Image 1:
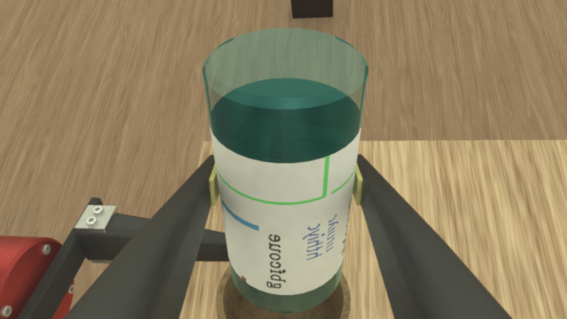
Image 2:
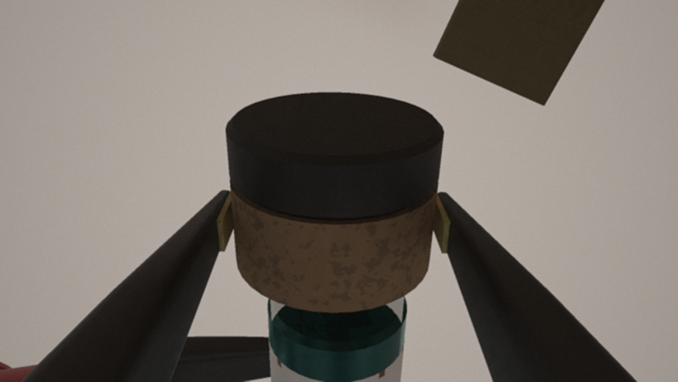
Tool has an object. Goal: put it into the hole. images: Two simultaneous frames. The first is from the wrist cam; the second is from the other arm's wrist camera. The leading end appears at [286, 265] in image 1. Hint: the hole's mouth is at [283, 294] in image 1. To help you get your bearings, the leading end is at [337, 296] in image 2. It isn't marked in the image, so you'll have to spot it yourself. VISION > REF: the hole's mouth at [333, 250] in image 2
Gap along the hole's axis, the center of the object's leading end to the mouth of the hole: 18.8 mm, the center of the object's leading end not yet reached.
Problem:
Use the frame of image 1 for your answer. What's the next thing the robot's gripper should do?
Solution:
It's lined up and straight, so guide it straight in.
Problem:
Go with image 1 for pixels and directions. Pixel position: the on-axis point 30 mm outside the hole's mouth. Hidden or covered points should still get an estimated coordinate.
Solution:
[282, 251]
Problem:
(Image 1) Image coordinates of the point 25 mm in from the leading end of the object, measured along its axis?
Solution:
[286, 225]
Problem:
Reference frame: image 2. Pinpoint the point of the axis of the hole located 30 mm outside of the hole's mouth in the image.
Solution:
[332, 326]
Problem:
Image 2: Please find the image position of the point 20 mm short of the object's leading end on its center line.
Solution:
[336, 343]
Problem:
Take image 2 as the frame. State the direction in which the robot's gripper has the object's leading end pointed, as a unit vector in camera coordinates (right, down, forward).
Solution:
[0.02, -0.90, -0.43]
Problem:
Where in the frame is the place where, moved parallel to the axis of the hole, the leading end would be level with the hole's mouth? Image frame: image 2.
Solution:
[338, 248]
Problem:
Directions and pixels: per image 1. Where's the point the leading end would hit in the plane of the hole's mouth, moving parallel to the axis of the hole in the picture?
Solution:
[286, 291]
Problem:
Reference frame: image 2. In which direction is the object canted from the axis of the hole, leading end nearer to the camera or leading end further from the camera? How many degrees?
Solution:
0°
